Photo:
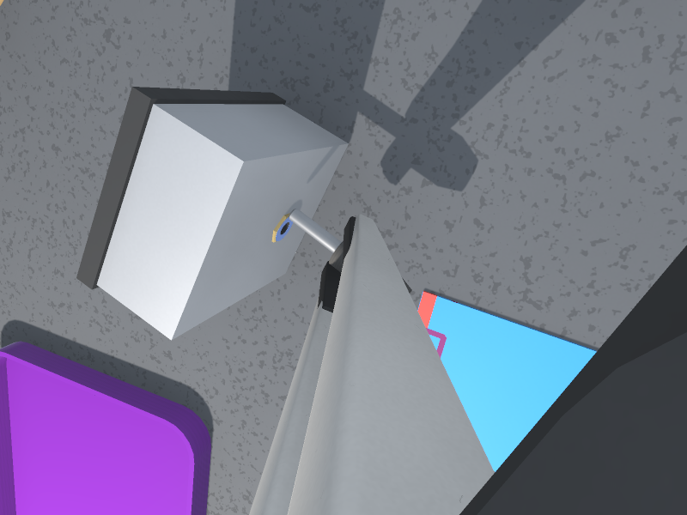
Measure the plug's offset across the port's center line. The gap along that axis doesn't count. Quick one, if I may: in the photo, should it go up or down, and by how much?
Down, 5 mm

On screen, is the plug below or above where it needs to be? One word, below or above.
above

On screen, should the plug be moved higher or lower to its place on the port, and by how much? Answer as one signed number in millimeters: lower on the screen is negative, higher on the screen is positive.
-5 mm

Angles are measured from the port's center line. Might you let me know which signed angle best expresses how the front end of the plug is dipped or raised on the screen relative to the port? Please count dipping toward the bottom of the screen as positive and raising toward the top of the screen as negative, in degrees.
-4°

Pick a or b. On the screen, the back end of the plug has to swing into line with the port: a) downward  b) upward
b

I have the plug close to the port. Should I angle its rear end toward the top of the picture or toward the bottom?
Top

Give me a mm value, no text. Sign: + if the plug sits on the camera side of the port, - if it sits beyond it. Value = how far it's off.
6
